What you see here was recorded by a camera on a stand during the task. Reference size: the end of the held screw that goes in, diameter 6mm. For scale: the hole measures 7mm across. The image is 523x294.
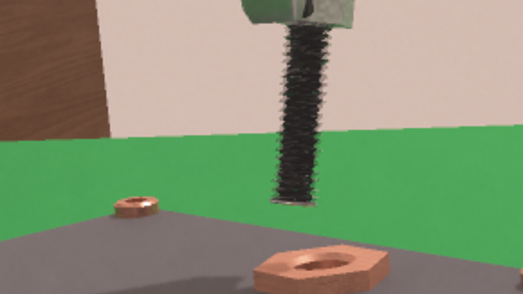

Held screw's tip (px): (293, 204)
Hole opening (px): (321, 261)
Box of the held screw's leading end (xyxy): [269, 202, 317, 206]
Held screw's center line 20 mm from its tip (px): (307, 37)
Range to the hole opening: 20.2 cm
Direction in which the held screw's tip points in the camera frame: [-0.09, 1.00, 0.00]
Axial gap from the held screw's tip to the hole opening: 7 mm
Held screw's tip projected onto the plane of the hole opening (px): (298, 262)
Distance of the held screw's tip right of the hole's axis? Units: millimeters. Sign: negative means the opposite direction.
-3
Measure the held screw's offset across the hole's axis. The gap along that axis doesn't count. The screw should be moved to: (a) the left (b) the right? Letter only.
b
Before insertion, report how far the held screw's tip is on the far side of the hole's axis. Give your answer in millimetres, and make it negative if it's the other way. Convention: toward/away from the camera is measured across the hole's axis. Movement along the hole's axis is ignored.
0
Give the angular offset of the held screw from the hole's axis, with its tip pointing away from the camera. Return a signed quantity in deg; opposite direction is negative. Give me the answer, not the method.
-9
